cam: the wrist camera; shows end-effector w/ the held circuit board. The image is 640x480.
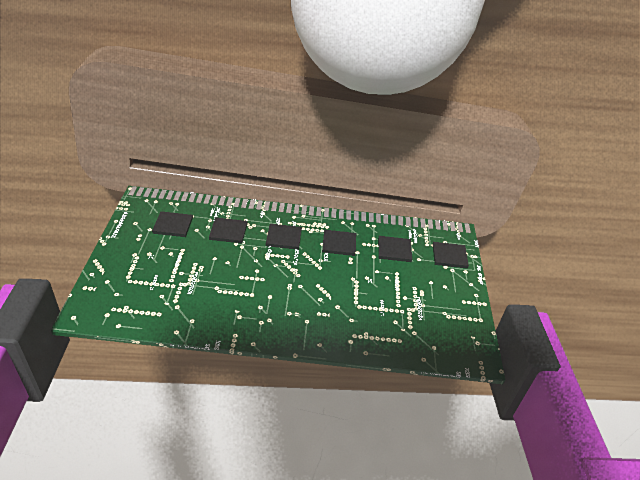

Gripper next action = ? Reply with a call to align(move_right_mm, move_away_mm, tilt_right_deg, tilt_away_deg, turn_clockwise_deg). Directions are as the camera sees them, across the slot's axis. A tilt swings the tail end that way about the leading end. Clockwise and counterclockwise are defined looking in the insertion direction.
align(0.0, -0.2, 4, -4, 5)
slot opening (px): [301, 187]
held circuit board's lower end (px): [301, 206]
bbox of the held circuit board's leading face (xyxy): [137, 185, 465, 226]
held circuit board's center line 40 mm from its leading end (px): [283, 325]
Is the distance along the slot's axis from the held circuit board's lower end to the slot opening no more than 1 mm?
no
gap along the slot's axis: 9 mm
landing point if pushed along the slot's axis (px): [301, 187]
